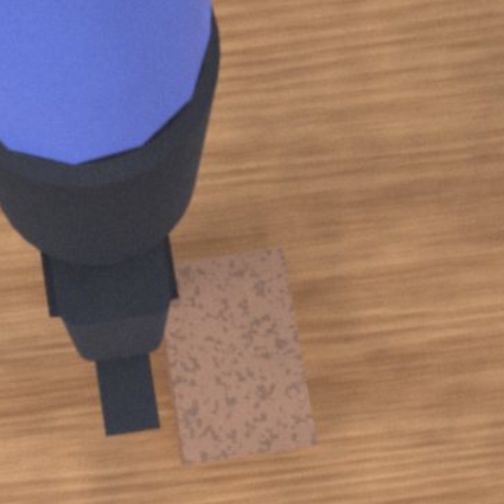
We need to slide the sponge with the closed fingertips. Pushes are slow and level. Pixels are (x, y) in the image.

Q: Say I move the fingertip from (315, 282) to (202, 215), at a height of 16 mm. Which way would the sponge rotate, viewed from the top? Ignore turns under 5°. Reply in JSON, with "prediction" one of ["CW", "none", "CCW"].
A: {"prediction": "CCW"}

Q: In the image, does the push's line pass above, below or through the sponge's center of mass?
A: Above it

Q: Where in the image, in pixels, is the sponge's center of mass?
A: (230, 359)
